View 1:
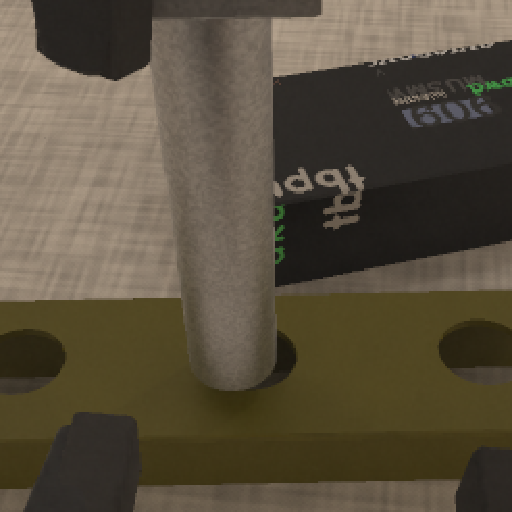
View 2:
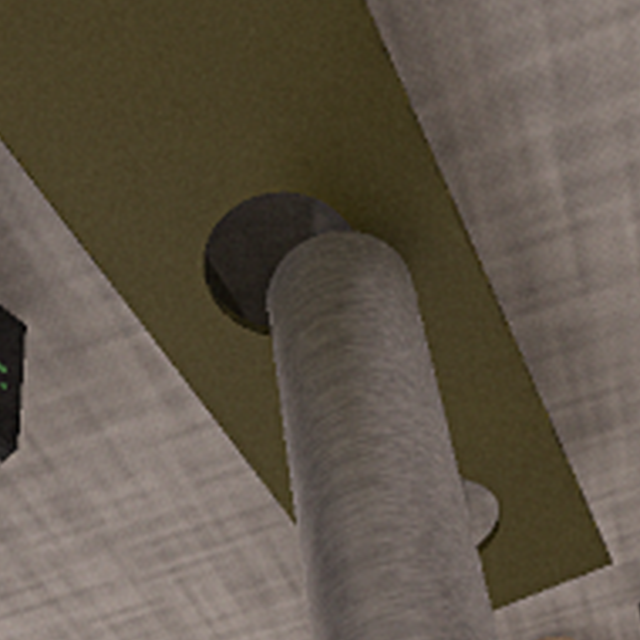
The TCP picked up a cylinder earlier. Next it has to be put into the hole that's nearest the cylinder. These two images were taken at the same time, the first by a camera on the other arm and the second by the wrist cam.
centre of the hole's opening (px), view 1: x=252, y=356
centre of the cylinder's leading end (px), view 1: x=232, y=358
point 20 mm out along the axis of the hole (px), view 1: x=248, y=272
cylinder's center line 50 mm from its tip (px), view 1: x=213, y=94
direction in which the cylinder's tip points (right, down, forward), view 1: [0.02, 0.59, 0.81]
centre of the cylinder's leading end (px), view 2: x=341, y=300
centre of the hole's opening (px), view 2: x=283, y=268
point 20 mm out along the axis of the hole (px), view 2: x=298, y=395
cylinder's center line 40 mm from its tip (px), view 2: x=394, y=588
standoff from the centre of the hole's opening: 4.4 mm
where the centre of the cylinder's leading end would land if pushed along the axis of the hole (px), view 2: x=336, y=274
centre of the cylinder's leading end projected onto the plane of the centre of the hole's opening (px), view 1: x=233, y=375

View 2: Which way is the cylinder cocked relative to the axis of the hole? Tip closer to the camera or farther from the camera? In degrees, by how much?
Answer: 0°

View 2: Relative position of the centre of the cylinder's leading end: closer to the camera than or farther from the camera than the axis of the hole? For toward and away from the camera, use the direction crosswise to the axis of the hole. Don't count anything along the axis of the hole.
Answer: farther

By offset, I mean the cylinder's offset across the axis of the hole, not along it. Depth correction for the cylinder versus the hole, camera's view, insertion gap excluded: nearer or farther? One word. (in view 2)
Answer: nearer
